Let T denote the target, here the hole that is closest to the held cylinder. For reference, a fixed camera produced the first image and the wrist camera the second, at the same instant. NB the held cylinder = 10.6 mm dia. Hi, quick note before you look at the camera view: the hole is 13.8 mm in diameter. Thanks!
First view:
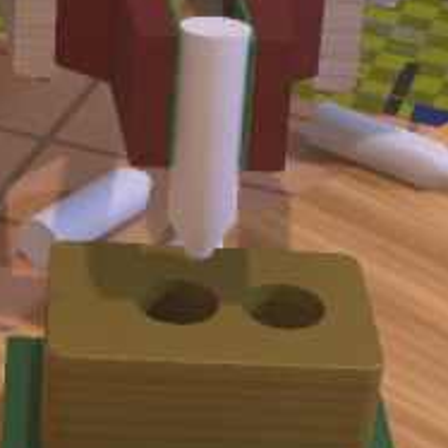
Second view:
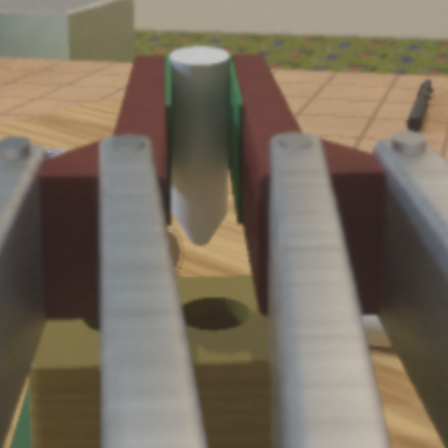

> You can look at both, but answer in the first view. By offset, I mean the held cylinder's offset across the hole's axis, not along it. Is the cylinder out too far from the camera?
No
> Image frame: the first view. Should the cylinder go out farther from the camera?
Yes
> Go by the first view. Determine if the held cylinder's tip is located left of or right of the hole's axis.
Right
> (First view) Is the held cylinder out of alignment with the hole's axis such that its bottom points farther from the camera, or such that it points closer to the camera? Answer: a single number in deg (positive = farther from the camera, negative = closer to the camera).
-7
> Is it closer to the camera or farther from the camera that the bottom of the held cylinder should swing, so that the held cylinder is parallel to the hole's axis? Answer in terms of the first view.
Farther
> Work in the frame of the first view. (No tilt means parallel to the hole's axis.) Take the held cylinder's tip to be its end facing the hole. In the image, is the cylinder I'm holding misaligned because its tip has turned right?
Yes
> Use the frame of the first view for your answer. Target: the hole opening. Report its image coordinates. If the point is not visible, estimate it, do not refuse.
(176, 301)
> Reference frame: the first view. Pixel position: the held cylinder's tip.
(198, 254)
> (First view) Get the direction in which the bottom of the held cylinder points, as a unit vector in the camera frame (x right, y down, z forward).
[-0.08, 0.92, 0.39]
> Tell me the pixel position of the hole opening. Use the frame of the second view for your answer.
(213, 313)
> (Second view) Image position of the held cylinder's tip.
(200, 241)
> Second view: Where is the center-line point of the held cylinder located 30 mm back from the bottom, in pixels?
(199, 92)
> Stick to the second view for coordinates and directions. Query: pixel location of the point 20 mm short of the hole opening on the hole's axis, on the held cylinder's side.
(211, 209)
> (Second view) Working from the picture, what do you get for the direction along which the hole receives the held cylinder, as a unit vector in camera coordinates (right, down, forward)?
[0.02, 0.99, 0.12]
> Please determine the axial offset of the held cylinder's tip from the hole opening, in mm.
12.0 mm
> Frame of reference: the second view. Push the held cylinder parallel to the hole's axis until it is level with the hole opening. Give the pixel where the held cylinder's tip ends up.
(201, 301)
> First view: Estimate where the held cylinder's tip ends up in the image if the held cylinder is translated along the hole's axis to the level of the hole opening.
(191, 318)
